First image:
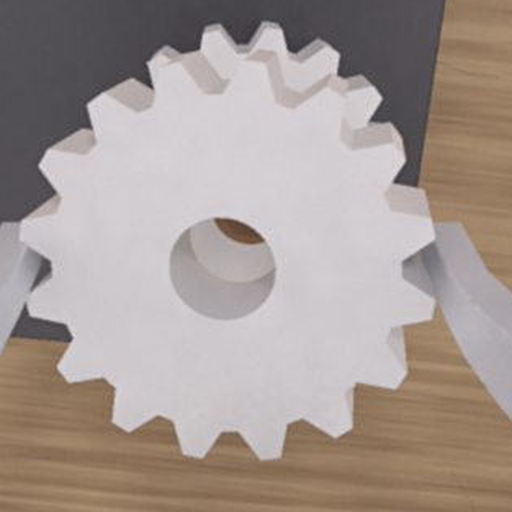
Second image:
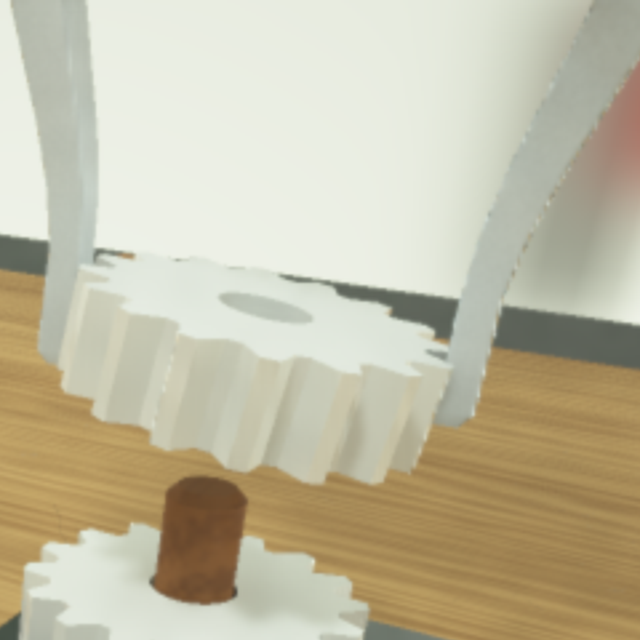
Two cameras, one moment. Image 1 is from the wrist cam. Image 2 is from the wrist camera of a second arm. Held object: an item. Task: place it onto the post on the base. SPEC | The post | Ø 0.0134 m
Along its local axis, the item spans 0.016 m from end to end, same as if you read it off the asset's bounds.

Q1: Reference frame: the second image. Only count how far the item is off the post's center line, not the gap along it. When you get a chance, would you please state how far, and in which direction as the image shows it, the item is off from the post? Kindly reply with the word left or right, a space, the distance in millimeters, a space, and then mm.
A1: right 2 mm
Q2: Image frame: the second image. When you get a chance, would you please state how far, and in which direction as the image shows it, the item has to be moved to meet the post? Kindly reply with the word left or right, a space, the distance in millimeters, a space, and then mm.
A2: left 2 mm
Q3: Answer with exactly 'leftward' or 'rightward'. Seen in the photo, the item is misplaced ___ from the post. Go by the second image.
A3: rightward
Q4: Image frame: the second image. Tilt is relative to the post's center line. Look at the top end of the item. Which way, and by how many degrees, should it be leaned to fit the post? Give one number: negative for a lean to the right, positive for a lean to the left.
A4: +8°
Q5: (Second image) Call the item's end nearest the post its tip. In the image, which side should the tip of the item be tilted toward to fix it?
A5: Right
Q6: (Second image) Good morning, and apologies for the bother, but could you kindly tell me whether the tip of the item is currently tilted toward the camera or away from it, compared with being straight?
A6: Away
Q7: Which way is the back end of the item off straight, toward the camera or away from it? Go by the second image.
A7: Toward the camera, by 2°.
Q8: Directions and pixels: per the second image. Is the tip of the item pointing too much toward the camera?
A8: No
